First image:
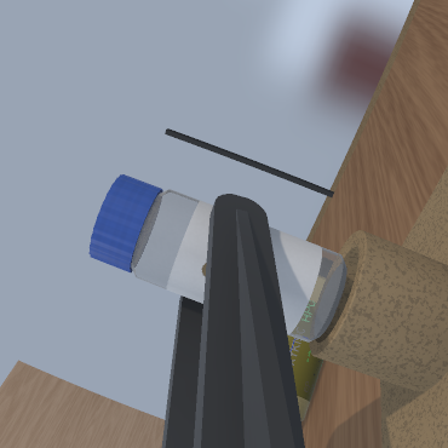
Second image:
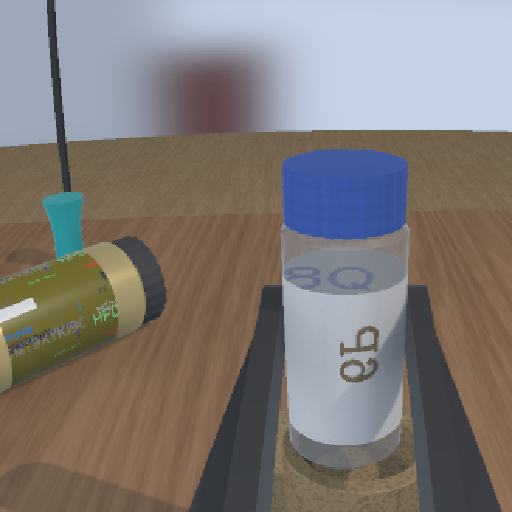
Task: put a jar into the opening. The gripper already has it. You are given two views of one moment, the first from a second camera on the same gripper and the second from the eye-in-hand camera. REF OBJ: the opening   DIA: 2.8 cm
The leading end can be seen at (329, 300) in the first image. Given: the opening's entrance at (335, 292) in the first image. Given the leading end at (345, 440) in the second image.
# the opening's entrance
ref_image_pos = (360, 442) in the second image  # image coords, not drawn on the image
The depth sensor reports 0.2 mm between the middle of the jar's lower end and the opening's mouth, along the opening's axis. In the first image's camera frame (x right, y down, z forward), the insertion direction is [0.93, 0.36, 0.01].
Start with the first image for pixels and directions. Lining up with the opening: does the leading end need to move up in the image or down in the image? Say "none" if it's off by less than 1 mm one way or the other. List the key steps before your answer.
Leading end at (329, 300), opening at (335, 292)
Gap along the axis ≈ 0.2 mm
Pushed straight in, it lands at (330, 300)
Its miss has a component of 9.5 px down in the image
Scale that way ≈ 3.54 px/mm
Offset = 9.5 / 3.54 = 2.7 mm
So: up

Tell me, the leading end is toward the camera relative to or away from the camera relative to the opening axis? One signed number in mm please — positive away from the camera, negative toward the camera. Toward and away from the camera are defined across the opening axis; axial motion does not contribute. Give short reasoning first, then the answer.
The first image: leading end at (329, 300), opening at (335, 292)
The second image: leading end at (345, 440), opening at (360, 442)
Let g be the gap along the axis, d the offset away from the first image's camera, and s the offset downward in the first image
s ≈ 2.7 mm
In the first image it looks 0.7 mm out along the axis: 0.97 g + 0.24 d = 0.7
In the second image it looks -3.7 mm across the axis (right is positive): -0.59 d - 0.81 s = -3.7
Solving: g = 0.1 mm, d = 2.6 mm
So: +2.6
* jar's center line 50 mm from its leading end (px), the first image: (164, 237)
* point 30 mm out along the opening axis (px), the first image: (235, 254)
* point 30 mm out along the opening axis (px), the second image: (361, 331)
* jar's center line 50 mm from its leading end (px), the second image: (345, 244)
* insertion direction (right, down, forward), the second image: [0.00, 0.91, 0.41]
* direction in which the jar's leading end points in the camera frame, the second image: [0.00, 0.91, 0.41]
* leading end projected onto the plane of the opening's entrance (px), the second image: (345, 440)
